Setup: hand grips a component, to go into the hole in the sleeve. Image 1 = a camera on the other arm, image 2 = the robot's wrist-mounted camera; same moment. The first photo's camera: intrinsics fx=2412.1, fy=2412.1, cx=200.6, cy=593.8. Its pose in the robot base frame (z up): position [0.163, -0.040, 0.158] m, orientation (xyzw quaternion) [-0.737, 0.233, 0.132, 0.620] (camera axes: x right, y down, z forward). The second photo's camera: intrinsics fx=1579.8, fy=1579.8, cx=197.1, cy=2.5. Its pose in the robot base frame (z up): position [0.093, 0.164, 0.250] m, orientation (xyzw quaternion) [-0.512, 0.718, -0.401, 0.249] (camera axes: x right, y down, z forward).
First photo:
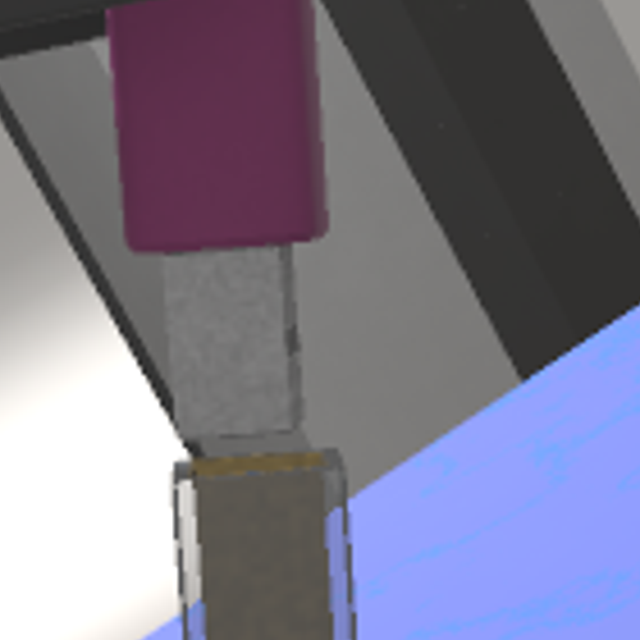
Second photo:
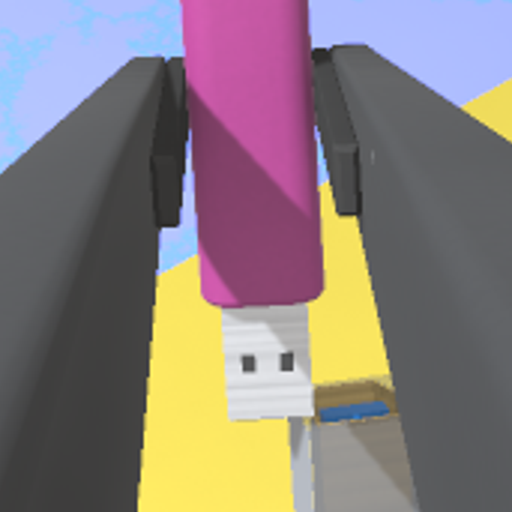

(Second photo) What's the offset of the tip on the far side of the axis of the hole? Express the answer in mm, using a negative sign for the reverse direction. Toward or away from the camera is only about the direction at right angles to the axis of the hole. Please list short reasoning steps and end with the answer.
The second photo: tip at [270, 403], hole at [353, 401]
The first photo: tip at [243, 431], hole at [257, 464]
Let g be the gap along the axis, d the offset away from the second photo's camera, and s the offset to the right in the second photo
s ≈ -8.0 mm
In the second photo it looks 0.1 mm out along the axis: 0.91 g + 0.41 d + 0.01 s = 0.1
In the first photo it looks -0.7 mm across the axis (right is positive): 0.98 d - 0.2 s = -0.7
Solving: g = 1.3 mm, d = -2.3 mm
Answer: -2.3
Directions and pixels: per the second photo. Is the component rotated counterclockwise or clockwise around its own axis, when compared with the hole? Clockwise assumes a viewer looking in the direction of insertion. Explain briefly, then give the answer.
Across its tip, its midline runs from [228, 406] to [312, 401]
Matched to the hole, that would run from [229, 409] to [311, 398]
So it's rolled about 10° clockwise
Answer: Clockwise
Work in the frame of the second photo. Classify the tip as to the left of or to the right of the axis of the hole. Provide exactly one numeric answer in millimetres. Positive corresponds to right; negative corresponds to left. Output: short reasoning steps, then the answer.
Tip at [270, 403], hole at [353, 401]
Gap along the axis ≈ 1.2 mm
Pushed straight in, it lands at [271, 415]
Its miss has a component of 83.1 px left
Scale that way ≈ 10.39 px/mm
Offset = 83.1 / 10.39 = 8.0 mm
Answer: -8.0
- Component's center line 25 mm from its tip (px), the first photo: [213, 39]
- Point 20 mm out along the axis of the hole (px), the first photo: [232, 136]
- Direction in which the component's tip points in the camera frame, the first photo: [0.08, 0.98, 0.17]
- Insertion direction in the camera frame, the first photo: [0.08, 0.98, 0.17]
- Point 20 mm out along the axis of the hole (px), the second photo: [342, 203]
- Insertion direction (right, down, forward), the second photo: [0.07, 0.98, 0.17]
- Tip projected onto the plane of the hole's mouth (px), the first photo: [244, 450]
